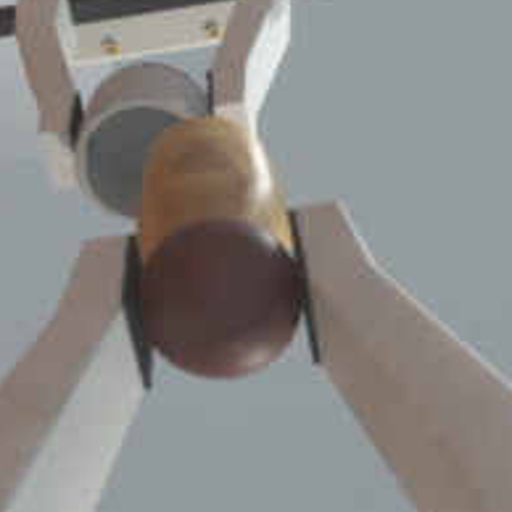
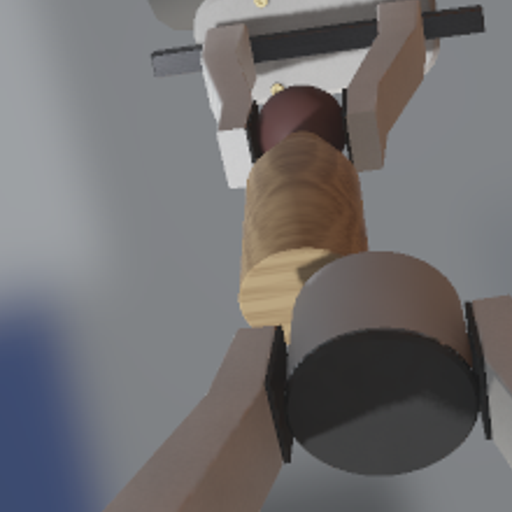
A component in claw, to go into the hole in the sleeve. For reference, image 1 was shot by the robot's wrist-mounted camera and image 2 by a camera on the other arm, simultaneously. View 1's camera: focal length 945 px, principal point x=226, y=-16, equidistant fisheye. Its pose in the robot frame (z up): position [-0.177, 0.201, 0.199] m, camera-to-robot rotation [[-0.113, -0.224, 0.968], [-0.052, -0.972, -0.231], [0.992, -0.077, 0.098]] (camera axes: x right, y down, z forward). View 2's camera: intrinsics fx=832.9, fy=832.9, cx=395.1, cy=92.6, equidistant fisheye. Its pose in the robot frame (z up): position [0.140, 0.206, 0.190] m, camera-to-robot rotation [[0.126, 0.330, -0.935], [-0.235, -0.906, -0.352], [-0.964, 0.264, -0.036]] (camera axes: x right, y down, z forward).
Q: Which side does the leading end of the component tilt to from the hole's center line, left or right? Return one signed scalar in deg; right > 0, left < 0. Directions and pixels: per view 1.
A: 0

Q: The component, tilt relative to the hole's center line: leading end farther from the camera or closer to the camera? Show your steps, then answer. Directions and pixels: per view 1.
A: If it were straight, the component would be seen about 25° from end-on
It's seen about 16° from end-on
Its rear end leans 25 - 16 = 9° closer to the camera, so its leading end points farther from the camera
Final answer: Farther

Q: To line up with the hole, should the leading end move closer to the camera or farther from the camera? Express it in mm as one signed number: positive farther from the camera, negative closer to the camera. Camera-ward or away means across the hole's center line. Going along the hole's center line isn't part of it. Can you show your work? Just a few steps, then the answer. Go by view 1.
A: View 1: leading end at x=207, y=176, hole at x=144, y=164
View 2: leading end at x=306, y=301, hole at x=377, y=322
Let g be the gap along the axis, d the offset away from view 1's camera, and s the offset to the right in view 1
s ≈ 13.6 mm
In view 1 it looks 1.0 mm out along the axis: 0.41 g + 0.91 d - 0.07 s = 1.0
In view 2 it looks 4.6 mm out along the axis: 0.59 g - 0.77 d - 0.25 s = 4.6
Solving: g = 10.3 mm, d = -2.5 mm
Final answer: 2.5

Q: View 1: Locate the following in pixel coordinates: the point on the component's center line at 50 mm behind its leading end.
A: x=216, y=261

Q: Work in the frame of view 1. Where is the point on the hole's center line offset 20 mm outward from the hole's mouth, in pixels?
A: x=140, y=204

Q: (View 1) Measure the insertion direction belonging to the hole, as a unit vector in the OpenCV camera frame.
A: [-0.03, -0.23, 0.97]

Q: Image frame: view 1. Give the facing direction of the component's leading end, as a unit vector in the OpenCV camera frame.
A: [-0.05, -0.07, 1.00]

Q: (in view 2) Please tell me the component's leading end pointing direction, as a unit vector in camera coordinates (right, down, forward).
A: [0.11, 0.48, -0.87]

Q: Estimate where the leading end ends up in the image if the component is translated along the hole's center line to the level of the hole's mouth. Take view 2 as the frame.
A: x=304, y=332

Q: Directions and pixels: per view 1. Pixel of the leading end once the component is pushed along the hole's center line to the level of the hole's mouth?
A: x=206, y=157

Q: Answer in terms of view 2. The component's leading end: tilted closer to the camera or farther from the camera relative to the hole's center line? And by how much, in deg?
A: Farther, 8°

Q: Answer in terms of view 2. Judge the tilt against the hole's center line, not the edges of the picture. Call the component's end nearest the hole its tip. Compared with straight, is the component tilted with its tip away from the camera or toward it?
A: It's tilted with its tip away from the camera.
